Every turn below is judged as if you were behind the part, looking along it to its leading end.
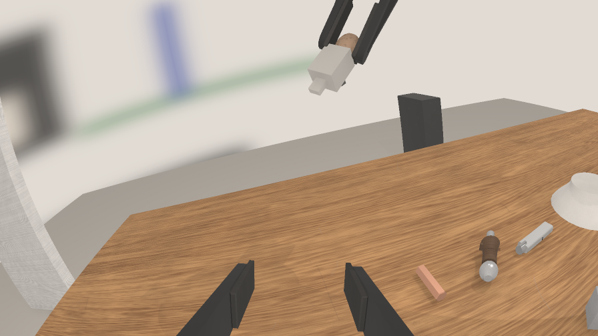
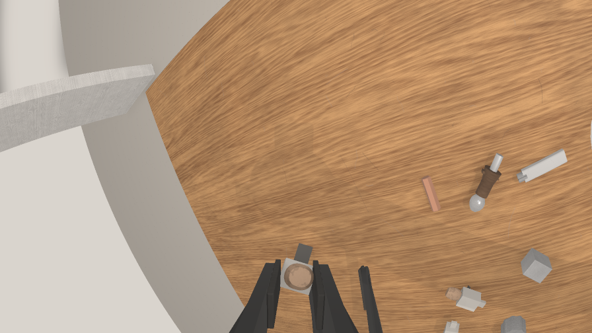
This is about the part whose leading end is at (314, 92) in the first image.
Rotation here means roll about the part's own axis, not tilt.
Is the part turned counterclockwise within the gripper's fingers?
No

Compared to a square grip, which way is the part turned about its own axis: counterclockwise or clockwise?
Clockwise
